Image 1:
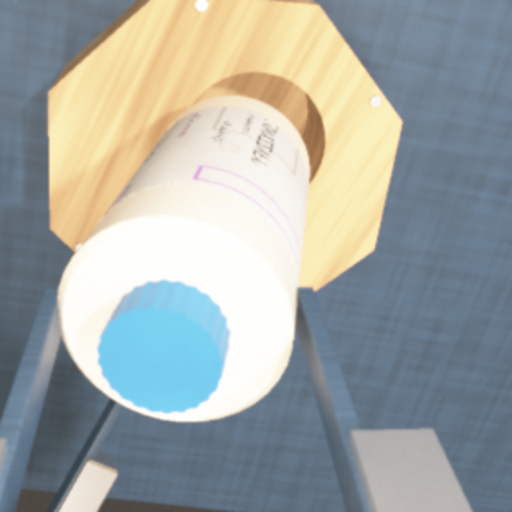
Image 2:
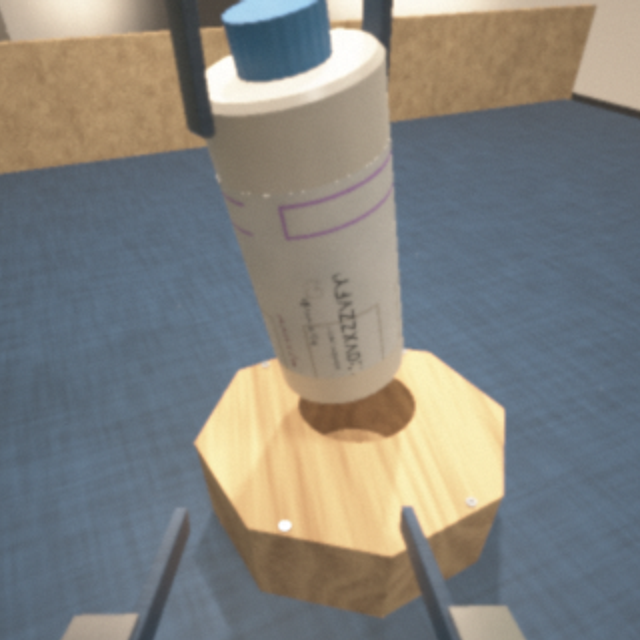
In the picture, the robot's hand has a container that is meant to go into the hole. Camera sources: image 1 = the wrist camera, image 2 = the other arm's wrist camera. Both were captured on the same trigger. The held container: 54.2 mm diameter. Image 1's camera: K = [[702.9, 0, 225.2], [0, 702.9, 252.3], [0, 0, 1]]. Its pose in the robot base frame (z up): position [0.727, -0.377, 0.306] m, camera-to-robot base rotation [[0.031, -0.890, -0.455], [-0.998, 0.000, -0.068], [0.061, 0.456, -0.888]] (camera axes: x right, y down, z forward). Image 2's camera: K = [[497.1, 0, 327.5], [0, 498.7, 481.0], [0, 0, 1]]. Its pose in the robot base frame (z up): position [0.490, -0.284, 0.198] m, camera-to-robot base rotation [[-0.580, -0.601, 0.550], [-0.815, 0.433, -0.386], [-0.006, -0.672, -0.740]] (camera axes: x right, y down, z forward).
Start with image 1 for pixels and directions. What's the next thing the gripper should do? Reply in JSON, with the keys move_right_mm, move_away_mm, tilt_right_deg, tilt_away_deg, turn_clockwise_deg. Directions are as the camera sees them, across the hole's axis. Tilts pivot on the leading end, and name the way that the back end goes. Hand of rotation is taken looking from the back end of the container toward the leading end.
{"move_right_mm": 9.1, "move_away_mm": 2.7, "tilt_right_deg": 11, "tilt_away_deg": 3, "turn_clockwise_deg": 0}
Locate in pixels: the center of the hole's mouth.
[252, 146]
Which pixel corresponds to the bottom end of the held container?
[233, 169]
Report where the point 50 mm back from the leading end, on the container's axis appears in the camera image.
[211, 227]
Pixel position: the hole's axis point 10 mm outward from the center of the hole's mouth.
[255, 154]
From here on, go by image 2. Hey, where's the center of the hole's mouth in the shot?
[356, 402]
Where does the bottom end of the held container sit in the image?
[341, 361]
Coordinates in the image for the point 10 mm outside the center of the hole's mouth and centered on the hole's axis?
[357, 385]
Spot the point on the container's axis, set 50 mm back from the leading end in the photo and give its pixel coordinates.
[321, 255]
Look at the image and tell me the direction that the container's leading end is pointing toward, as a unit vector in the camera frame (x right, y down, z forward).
[0.17, 0.57, 0.80]
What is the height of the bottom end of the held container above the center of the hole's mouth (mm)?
27.0 mm
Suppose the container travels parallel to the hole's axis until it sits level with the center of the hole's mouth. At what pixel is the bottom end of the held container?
[341, 409]
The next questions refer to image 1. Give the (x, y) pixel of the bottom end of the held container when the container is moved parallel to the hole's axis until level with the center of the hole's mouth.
[228, 145]
